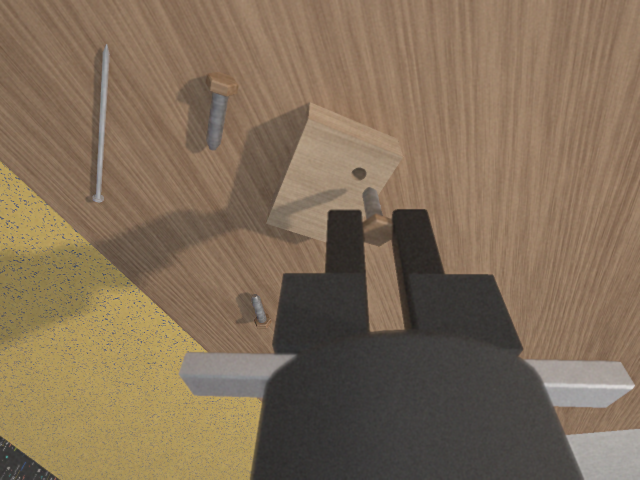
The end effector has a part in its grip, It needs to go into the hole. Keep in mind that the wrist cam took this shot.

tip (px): [368, 190]
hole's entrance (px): [358, 174]
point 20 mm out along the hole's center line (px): [362, 204]
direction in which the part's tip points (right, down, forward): [0.01, -0.61, 0.79]

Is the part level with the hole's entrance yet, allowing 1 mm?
no
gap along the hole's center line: 5.6 mm
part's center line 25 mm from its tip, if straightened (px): [375, 232]
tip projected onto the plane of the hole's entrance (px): [367, 182]

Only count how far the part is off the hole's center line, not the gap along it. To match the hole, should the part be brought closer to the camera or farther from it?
Closer

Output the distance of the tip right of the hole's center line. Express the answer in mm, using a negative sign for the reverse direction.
3.1

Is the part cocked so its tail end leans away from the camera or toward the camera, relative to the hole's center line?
toward

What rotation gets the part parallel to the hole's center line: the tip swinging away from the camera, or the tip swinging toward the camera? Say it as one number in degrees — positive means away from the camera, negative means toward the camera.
-5
